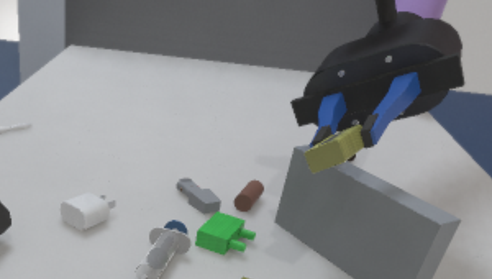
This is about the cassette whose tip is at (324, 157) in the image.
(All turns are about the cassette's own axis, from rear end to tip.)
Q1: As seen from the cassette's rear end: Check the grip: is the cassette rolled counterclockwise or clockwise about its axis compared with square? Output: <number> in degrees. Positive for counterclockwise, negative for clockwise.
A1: -10
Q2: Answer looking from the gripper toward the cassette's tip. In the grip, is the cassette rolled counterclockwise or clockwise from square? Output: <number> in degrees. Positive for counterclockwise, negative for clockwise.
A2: -10
